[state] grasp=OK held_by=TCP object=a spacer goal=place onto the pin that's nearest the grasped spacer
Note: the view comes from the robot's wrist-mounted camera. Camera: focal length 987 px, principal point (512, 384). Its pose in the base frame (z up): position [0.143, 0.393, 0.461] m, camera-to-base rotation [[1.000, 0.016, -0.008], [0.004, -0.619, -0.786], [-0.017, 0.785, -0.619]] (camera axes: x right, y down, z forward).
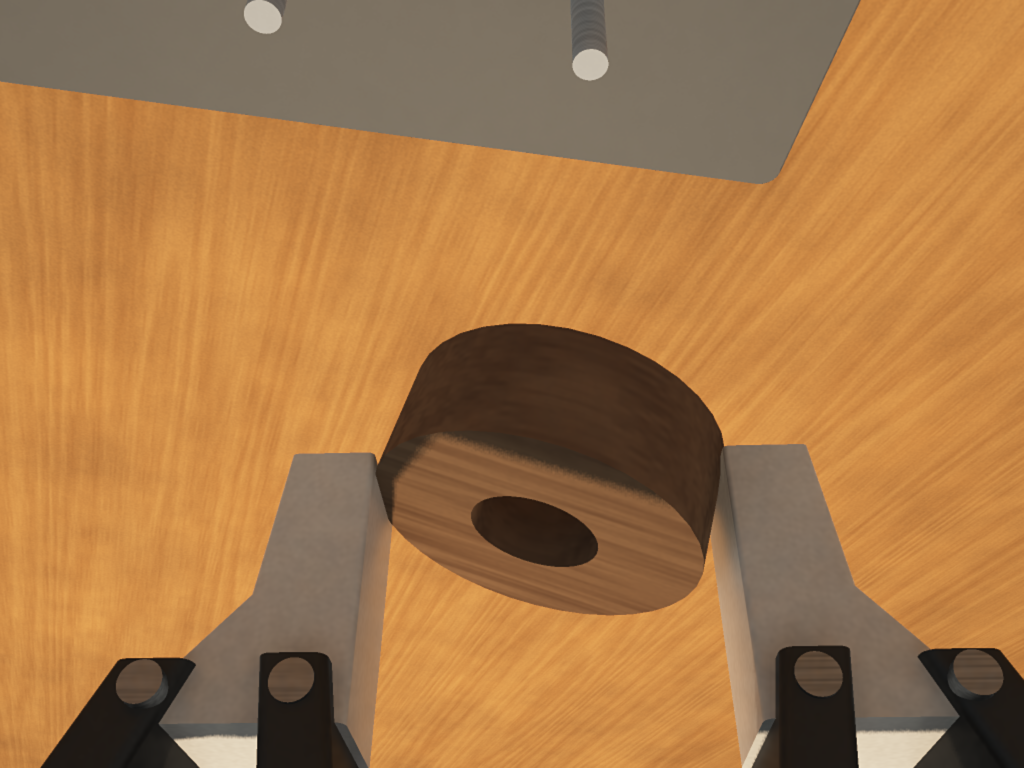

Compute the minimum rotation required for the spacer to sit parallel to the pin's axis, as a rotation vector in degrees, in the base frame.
[-2, 15, 0]
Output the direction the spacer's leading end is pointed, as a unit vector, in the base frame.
[0.26, 0.03, -0.96]
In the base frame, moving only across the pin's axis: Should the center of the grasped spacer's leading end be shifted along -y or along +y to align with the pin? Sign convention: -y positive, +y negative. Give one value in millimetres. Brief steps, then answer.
Move right ≈ 5.6 mm, along [1.00, 0.09, 0.00]
Move farther from the camera ≈ -0.4 mm, along [0.09, -1.00, 0.00]
y: 5.6 × 0.09 + -0.4 × -1.0 = 0.9 mm
Final answer: -0.9
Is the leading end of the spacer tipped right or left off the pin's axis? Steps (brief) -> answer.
Leading end at (566, 428)
10 mm back along its center line: (545, 494)
If it were straight, that would be at (567, 495)
The difference has a component of 21.6 px left
At about 8.24 px/mm, that's 21.6 / 8.24 = 2.6 mm
Its rear end leans asin(2.6 / 10) = 15° that way, so its leading end points right
Final answer: right
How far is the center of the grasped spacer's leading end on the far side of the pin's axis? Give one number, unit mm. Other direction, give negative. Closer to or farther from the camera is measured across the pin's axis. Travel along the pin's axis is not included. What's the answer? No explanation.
0.4
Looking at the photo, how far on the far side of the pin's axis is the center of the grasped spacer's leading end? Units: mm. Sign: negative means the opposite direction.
0.4
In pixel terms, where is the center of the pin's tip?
(590, 64)
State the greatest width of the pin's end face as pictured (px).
36 px
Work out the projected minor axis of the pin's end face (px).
31 px
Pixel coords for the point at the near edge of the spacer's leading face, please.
(558, 324)
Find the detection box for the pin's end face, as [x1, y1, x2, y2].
[572, 49, 608, 80]
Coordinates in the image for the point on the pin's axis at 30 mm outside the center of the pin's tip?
(596, 176)
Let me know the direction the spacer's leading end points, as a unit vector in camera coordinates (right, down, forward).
[0.28, -0.77, 0.57]
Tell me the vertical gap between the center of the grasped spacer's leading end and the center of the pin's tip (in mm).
78.1 mm
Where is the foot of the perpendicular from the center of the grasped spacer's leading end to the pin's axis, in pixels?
(609, 425)
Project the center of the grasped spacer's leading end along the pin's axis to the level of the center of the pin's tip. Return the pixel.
(558, 68)
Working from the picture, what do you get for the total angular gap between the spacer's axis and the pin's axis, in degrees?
15°
